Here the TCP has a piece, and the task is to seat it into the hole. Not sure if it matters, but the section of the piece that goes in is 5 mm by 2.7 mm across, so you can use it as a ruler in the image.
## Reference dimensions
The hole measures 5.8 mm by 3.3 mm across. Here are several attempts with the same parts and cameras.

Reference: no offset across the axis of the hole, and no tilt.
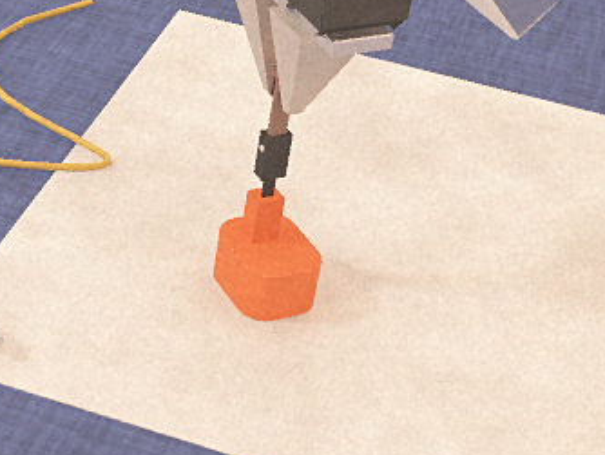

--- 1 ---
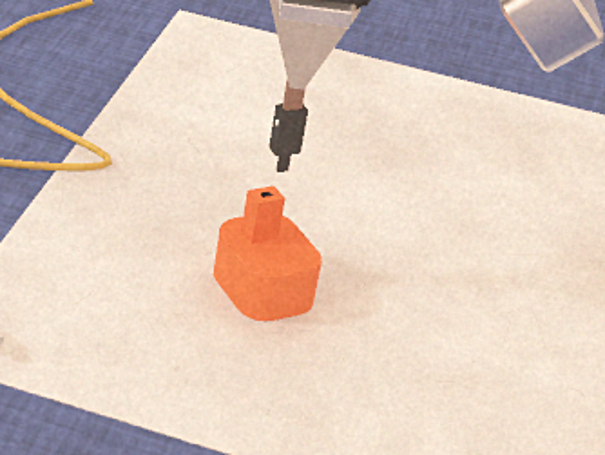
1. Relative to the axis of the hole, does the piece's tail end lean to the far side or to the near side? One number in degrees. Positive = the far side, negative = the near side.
0
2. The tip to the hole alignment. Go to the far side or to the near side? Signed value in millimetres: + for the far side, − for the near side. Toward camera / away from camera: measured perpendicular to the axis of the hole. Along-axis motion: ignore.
-2.4
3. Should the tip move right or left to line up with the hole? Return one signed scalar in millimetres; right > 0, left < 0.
-4.1
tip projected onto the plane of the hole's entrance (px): (277, 192)
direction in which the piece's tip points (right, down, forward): [-0.09, 0.80, 0.60]
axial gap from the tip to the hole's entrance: 10.6 mm

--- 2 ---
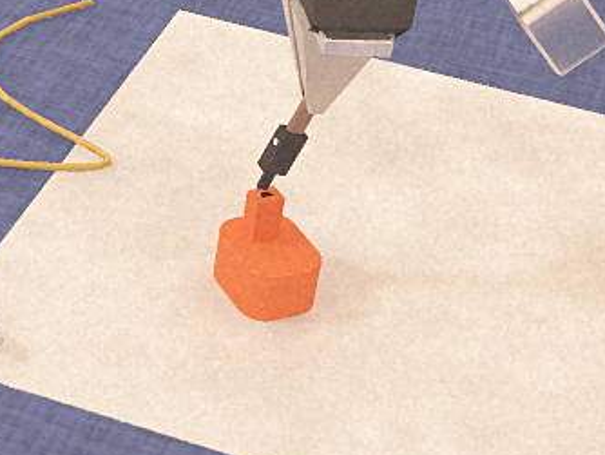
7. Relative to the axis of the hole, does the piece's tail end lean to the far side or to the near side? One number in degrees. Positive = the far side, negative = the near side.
4
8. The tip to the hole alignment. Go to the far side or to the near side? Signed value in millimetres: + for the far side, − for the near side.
-0.8
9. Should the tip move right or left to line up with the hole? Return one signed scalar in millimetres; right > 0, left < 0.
2.7
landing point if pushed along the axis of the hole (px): (259, 192)
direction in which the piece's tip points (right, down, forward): [-0.41, 0.74, 0.54]
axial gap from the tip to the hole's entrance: 2.1 mm

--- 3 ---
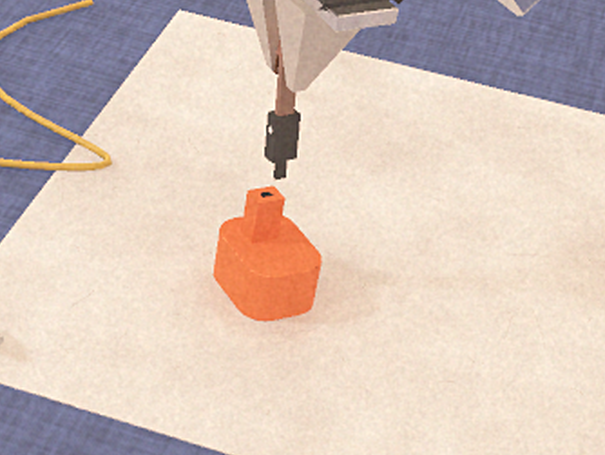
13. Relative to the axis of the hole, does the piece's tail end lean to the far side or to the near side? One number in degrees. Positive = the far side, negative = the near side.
2
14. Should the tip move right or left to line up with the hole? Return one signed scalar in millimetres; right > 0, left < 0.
-3.6
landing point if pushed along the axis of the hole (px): (275, 195)
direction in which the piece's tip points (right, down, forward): [-0.03, 0.83, 0.56]
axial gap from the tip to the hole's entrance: 8.2 mm

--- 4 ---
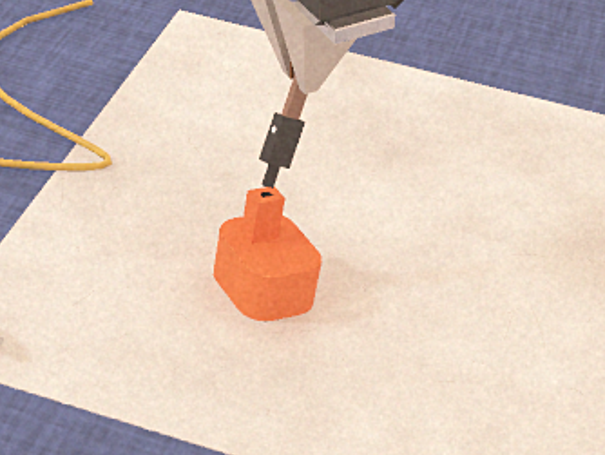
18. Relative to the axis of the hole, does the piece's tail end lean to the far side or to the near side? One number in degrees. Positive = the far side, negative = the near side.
24
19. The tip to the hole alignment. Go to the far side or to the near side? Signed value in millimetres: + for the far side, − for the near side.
1.3
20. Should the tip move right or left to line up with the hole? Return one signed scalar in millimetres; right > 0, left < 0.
0.5
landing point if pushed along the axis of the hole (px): (264, 195)
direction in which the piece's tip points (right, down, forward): [-0.30, 0.93, 0.23]
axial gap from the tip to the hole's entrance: 4.5 mm

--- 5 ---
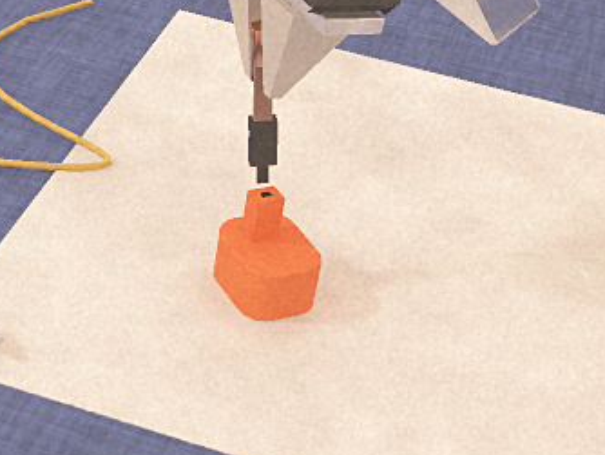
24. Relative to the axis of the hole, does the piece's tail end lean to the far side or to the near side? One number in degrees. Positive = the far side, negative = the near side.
0
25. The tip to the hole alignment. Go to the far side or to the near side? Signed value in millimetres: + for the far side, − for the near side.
-4.5
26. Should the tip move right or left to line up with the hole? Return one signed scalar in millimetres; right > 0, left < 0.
2.4
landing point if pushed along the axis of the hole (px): (261, 187)
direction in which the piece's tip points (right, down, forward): [0.04, 0.81, 0.58]
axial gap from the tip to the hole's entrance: 2.6 mm

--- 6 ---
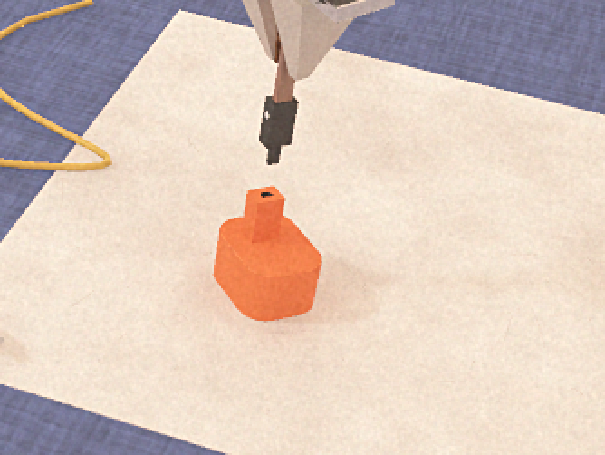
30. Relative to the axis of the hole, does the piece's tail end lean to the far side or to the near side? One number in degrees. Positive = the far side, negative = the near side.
0
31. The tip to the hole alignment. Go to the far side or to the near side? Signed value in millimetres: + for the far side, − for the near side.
0.1
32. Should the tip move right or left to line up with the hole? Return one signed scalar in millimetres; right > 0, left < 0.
0.1
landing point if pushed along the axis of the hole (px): (266, 194)
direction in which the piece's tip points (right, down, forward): [-0.09, 0.80, 0.60]
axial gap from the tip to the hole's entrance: 14.8 mm

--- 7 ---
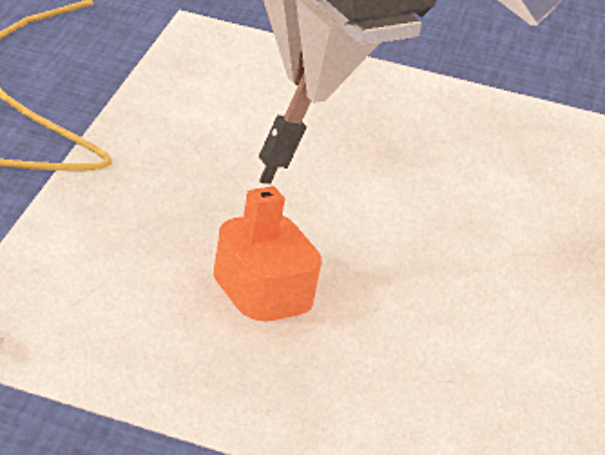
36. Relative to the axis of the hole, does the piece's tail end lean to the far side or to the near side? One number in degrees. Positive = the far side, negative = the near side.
9
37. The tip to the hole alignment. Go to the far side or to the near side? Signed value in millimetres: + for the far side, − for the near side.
-6.5
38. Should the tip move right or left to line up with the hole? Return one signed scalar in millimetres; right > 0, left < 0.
1.7
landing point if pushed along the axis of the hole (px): (263, 184)
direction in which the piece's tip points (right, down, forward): [-0.35, 0.81, 0.47]
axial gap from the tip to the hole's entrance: 1.3 mm
